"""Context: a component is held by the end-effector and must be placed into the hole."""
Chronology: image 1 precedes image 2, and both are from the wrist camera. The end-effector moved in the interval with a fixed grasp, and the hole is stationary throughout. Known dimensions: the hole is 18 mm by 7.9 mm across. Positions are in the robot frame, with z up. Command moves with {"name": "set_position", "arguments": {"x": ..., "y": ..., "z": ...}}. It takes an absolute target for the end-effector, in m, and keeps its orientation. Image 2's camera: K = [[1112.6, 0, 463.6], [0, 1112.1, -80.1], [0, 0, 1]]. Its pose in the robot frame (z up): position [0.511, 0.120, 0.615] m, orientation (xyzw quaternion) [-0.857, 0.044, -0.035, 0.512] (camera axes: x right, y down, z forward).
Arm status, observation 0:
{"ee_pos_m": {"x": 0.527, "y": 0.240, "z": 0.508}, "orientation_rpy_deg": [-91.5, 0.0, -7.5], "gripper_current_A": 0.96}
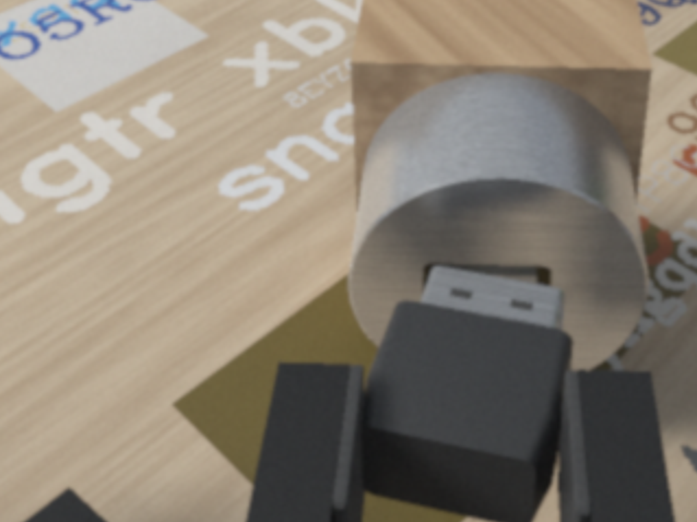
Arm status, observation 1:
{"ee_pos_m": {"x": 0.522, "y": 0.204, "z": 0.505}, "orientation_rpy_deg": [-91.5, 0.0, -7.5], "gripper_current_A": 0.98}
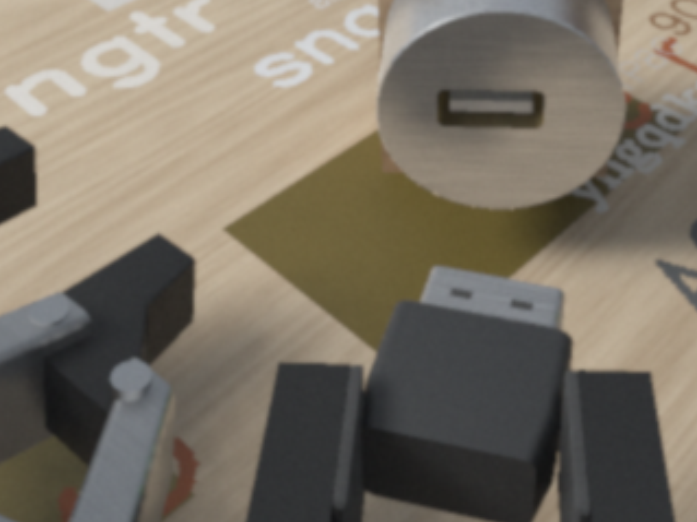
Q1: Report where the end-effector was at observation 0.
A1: {"x": 0.527, "y": 0.240, "z": 0.508}
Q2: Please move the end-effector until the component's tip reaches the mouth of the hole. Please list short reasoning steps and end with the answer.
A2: Now at {"x": 0.522, "y": 0.204, "z": 0.505}
Move by {"x": 0.005, "y": 0.046, "z": -0.006}
x: 0.522 + 0.005 = 0.527
y: 0.204 + 0.046 = 0.250
z: 0.505 - 0.006 = 0.499
=> {"name": "set_position", "arguments": {"x": 0.527, "y": 0.250, "z": 0.499}}
